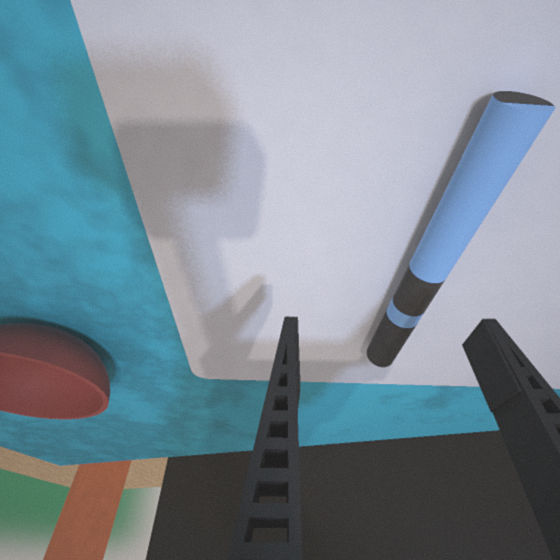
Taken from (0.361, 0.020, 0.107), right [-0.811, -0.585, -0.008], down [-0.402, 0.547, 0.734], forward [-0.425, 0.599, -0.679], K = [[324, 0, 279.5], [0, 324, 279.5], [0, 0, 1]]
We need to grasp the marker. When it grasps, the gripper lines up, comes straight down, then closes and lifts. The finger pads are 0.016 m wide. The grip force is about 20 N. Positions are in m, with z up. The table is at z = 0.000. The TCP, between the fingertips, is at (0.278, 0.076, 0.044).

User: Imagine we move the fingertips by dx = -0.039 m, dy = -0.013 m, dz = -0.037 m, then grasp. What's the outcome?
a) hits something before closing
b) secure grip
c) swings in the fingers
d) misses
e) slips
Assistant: b

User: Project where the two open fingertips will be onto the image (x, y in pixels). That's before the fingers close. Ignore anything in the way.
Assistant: (381, 277) and (514, 278)

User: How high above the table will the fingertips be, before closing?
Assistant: 0.007 m

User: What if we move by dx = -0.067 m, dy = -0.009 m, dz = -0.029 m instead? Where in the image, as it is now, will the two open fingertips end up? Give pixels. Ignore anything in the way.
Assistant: (417, 317) and (543, 319)

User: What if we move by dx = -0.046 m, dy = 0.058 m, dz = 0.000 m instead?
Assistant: (297, 411) and (415, 412)

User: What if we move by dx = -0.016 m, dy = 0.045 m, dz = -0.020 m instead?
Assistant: (264, 349) and (387, 350)

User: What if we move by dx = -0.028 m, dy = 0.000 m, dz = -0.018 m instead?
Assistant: (349, 316) and (491, 318)
